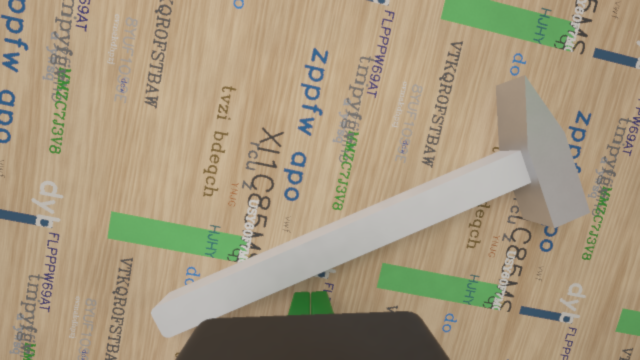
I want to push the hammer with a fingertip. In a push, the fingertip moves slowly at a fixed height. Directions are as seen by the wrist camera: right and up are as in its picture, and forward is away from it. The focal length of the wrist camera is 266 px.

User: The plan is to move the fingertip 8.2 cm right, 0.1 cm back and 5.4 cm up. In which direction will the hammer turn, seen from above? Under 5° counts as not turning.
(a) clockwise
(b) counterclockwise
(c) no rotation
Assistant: a

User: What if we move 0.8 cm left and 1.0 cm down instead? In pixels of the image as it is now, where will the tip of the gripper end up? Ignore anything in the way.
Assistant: (296, 319)

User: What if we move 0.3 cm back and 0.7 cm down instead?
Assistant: (310, 316)
